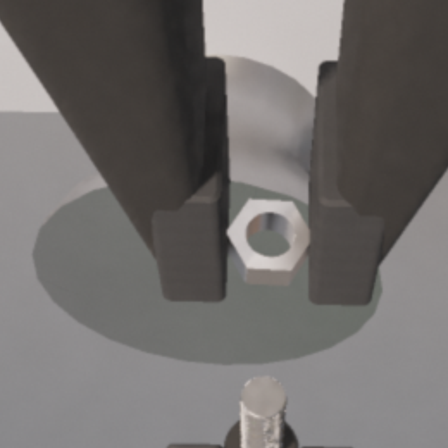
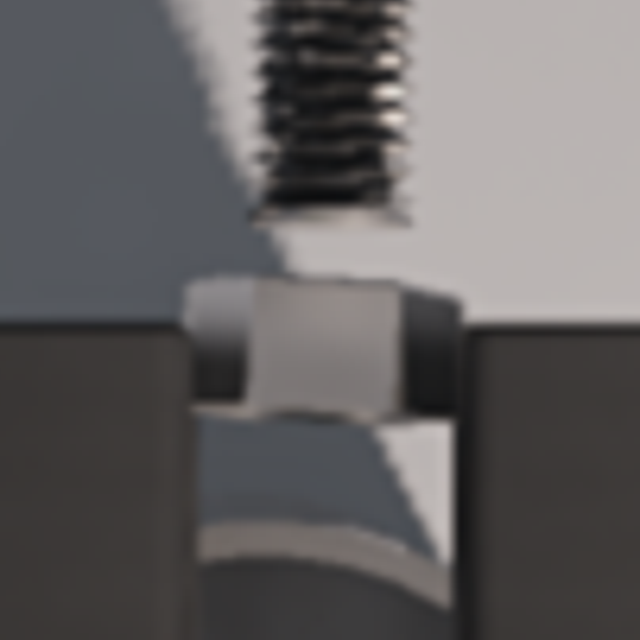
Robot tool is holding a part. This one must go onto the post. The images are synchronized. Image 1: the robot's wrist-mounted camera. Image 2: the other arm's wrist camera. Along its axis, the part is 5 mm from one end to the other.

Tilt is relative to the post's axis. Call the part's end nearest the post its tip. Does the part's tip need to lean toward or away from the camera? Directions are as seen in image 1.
It needs to lean toward the camera.
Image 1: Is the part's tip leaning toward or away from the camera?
It's leaning away from the camera.
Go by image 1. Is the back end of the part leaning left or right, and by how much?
Right, 3°
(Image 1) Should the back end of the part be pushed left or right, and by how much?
Left, 3°
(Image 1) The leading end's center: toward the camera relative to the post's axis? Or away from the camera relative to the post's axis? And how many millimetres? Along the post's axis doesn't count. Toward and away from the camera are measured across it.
away, 20 mm
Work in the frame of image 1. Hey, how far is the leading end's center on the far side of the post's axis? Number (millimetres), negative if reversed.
+20
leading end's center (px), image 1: [267, 252]
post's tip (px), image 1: [263, 396]
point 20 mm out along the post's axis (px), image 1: [266, 329]
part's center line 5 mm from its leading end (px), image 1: [270, 234]
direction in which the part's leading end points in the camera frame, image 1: [-0.10, 0.28, 0.96]
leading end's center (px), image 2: [327, 287]
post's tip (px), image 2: [331, 227]
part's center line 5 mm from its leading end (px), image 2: [320, 413]
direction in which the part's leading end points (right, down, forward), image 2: [0.05, -0.99, 0.13]
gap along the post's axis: 1 mm
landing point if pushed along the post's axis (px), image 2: [328, 252]
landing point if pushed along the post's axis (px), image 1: [267, 257]
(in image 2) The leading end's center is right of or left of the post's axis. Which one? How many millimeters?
0 mm
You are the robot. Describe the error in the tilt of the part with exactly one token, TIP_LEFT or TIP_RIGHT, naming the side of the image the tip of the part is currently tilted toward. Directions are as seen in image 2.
TIP_RIGHT
